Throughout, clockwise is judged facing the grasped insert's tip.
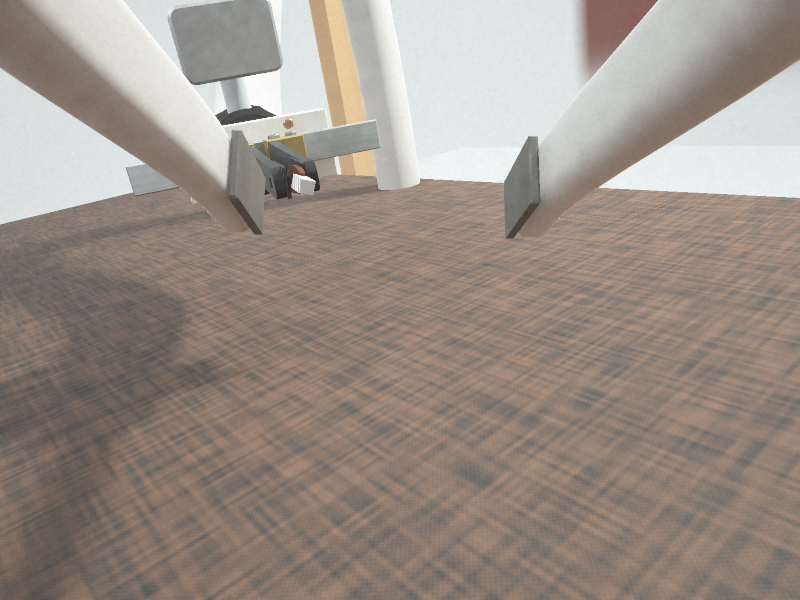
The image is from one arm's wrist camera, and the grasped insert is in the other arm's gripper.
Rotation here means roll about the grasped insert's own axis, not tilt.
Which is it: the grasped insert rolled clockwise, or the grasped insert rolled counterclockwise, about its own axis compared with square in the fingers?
Clockwise
